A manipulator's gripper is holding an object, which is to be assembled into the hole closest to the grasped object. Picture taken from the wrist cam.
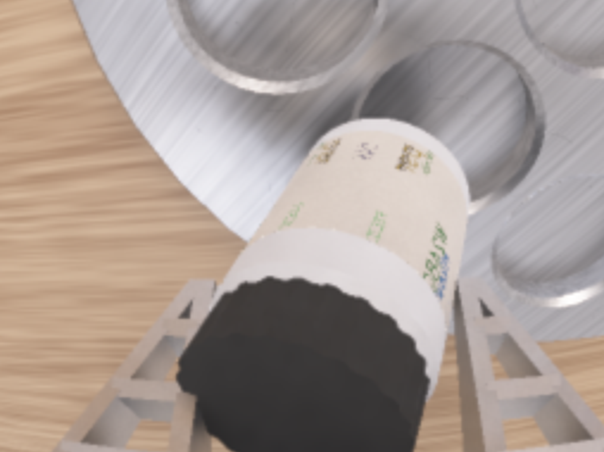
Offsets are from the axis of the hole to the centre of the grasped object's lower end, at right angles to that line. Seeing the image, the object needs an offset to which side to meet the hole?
The right
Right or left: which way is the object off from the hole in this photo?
It's off to the left.
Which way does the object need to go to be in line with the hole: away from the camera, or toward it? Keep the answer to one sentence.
It needs to go toward the camera.
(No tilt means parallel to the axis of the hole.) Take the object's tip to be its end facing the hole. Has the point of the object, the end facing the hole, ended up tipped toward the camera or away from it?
Away from it
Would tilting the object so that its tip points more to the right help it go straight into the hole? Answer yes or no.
no
